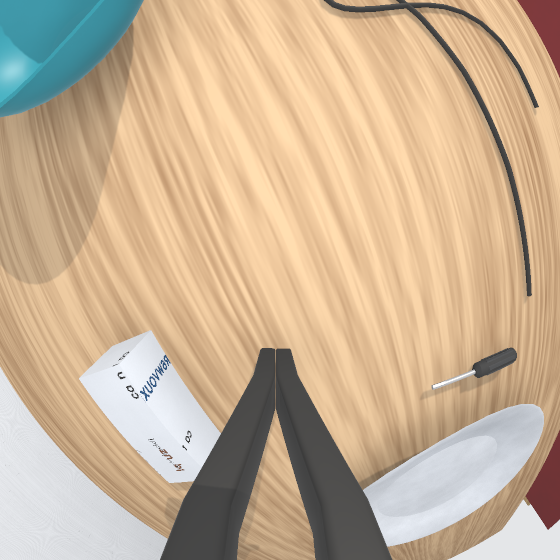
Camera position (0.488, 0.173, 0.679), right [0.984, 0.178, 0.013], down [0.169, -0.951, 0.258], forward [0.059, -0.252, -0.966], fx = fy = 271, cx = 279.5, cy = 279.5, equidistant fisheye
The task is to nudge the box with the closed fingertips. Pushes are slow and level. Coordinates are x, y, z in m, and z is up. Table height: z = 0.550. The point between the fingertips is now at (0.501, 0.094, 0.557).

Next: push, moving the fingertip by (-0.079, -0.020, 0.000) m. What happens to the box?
It slides, and turns counterclockwise by about 35° (seen from above).

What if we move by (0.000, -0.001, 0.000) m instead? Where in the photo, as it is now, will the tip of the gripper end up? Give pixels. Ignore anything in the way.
(275, 369)

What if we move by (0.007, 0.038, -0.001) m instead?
(304, 302)
